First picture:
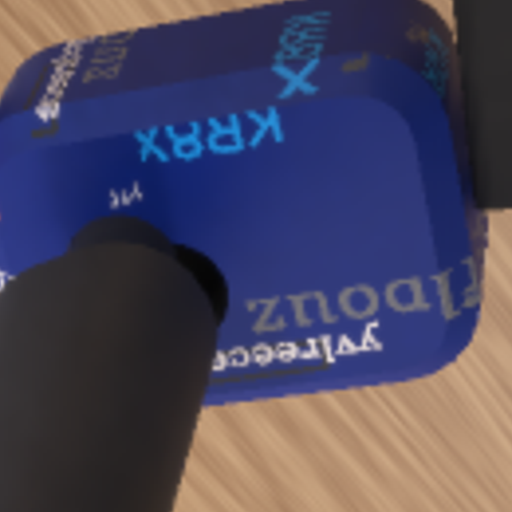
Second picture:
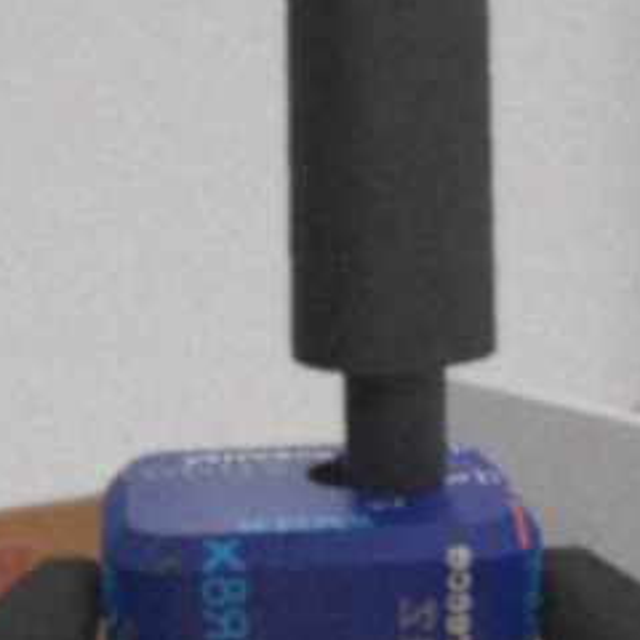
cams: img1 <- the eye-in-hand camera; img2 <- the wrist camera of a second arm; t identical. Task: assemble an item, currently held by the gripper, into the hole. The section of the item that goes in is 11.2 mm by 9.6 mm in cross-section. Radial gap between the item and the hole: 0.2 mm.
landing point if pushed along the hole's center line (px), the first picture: (122, 262)
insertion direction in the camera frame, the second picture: [0.02, 0.94, 0.33]
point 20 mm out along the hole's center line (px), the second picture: (356, 267)
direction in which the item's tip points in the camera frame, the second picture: [0.04, 0.94, 0.33]

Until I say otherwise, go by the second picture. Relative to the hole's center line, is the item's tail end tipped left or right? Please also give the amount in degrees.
left, 1°
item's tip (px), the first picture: (122, 264)
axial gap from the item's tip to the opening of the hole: 0.3 mm
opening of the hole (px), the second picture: (356, 473)
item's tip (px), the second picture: (395, 481)
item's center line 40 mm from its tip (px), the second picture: (387, 41)
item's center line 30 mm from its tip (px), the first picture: (63, 452)

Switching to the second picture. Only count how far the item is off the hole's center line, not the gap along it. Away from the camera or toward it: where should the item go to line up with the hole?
Away from it

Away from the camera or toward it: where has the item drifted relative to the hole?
Toward it

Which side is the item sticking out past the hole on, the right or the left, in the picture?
right

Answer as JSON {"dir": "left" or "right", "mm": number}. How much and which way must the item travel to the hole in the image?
{"dir": "left", "mm": 3.7}

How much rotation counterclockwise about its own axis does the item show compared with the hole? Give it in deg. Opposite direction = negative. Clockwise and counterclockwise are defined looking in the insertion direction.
11

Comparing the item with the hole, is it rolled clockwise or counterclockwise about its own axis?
counterclockwise
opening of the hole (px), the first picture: (169, 295)
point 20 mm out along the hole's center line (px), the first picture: (130, 418)
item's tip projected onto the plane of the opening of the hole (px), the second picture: (395, 484)
